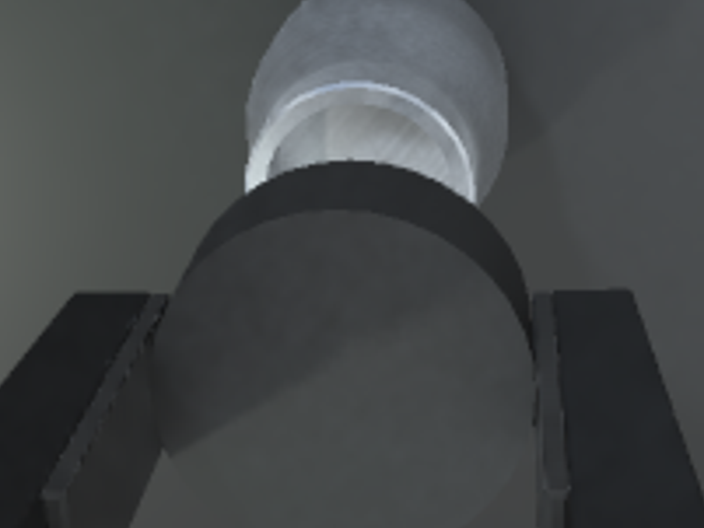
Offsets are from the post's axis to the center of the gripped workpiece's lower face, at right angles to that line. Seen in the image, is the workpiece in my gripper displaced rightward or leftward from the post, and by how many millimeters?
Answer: Rightward, 3.0 mm
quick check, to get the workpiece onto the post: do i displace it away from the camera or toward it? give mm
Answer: away from the camera, 1.0 mm
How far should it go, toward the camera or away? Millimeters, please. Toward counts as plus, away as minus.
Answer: -1.0 mm
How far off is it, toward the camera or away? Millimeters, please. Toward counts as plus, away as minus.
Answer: +1.0 mm
